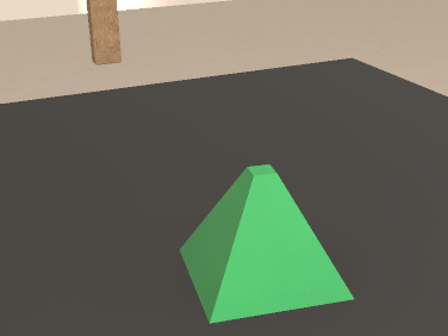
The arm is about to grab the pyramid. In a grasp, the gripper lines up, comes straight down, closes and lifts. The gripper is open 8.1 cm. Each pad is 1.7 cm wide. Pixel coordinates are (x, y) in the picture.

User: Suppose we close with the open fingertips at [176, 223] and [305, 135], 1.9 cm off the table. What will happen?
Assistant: A finger catches its edge, and pushes it aside.
